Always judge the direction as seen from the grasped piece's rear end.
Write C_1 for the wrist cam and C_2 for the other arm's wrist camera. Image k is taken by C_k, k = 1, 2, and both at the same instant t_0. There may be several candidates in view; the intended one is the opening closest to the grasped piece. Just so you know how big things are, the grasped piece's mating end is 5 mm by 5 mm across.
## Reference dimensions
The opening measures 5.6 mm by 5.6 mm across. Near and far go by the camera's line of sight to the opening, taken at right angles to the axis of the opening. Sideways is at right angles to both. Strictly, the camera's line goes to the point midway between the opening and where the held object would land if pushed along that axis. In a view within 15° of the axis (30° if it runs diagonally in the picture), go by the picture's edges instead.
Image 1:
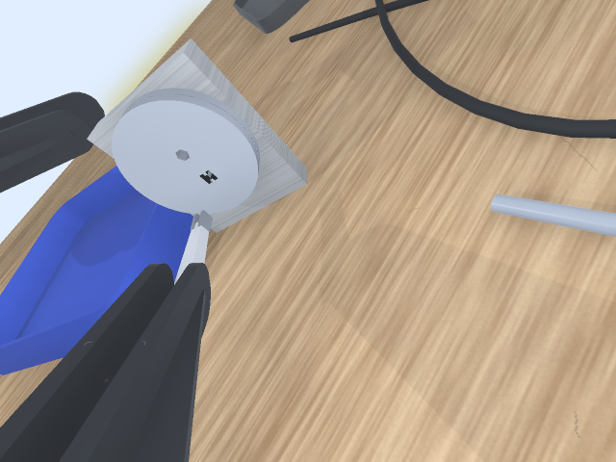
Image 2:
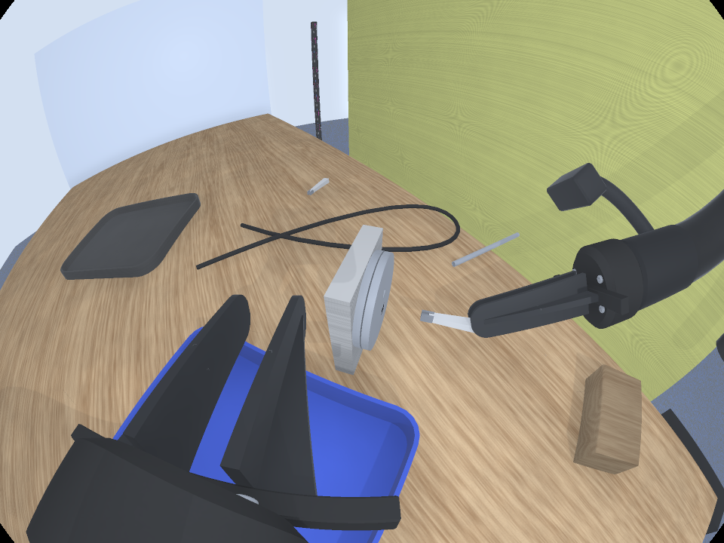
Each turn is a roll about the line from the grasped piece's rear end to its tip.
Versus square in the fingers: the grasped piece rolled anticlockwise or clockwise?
Anticlockwise

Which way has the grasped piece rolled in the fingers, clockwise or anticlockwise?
Anticlockwise
